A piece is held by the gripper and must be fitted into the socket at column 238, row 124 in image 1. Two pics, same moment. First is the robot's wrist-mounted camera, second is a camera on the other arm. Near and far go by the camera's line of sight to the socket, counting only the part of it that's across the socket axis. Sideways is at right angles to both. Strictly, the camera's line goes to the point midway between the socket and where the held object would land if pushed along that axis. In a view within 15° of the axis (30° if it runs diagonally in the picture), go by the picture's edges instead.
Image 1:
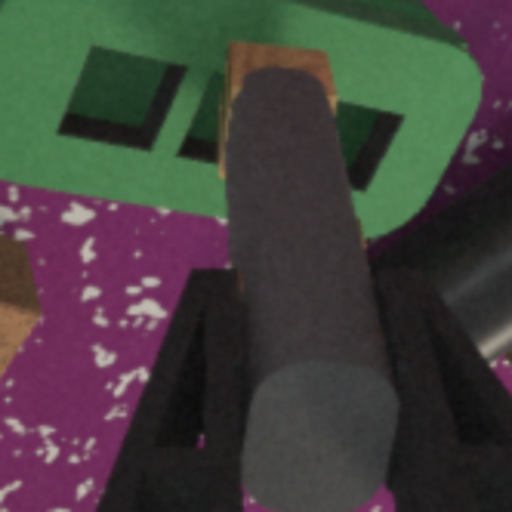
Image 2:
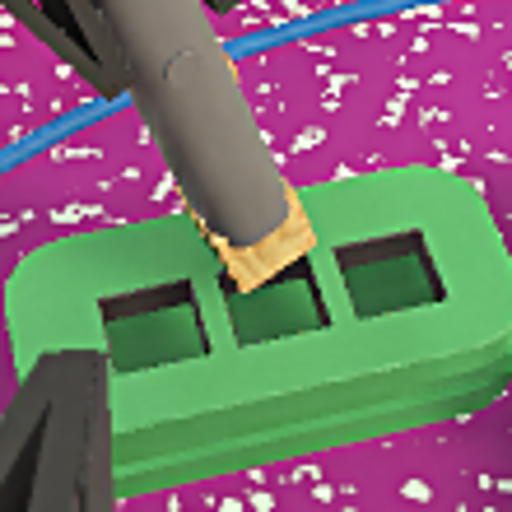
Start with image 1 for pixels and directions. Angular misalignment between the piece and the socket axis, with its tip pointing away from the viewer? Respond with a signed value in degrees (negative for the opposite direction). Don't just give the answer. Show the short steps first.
Tip at (270, 87)
50 mm back along its center line: (297, 283)
If it were straight, that would be at (401, 306)
The difference has a component of 59.4 px toward the viewer
At about 5.89 px/mm, that's 59.4 / 5.89 = 10.1 mm
Its rear end leans asin(10.1 / 50) = 12° that way, so its tip points away from the viewer
So: 12

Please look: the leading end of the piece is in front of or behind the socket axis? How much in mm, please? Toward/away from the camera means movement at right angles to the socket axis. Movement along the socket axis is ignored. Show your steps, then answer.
Image 1: tip at (270, 87), socket at (238, 124)
Image 2: tip at (260, 242), socket at (273, 298)
Let g be the gap along the axis, d the offset away from image 1's camera, and s the offset to the right in image 1
s ≈ 7.1 mm
In image 1 it looks -2.7 mm out along the axis: 0.62 g + 0.78 d - 0.02 s = -2.7
In image 2 it looks 9.5 mm out along the axis: 0.61 g - 0.37 d + 0.7 s = 9.5
Solving: g = 3.7 mm, d = -6.2 mm
So: In front, 6.2 mm

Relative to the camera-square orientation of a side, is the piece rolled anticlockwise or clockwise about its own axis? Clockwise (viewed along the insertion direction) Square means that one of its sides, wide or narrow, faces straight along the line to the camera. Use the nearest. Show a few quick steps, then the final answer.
Across its tip, its midline runs from (224, 82) to (316, 91)
Square to the camera, that would run from (224, 93) to (316, 81)
So it's rolled about 15° clockwise
So: Clockwise

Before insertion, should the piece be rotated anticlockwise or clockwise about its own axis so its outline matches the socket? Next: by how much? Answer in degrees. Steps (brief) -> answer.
Across its tip, its midline runs from (224, 82) to (316, 91)
Matched to the socket, that would run from (228, 71) to (312, 102)
So it's rolled about 15° anticlockwise
So: Clockwise, 15°

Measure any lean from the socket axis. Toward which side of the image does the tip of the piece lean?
Right

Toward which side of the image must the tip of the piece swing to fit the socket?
Left
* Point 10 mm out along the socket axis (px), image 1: (258, 160)
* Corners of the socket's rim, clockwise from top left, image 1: (214, 74), (299, 93), (261, 170), (178, 155)
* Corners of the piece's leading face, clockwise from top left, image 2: (205, 239), (274, 192), (316, 244), (245, 293)
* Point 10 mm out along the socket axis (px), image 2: (272, 260)
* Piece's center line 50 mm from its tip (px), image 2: (166, 56)
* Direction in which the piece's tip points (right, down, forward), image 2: [0.25, 0.66, 0.71]
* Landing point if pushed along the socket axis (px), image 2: (260, 255)
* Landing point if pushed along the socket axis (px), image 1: (263, 75)

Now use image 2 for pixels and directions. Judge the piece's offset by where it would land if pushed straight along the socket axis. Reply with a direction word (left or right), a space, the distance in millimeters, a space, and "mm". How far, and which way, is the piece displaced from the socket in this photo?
left 2.0 mm

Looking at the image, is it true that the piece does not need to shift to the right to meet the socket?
No
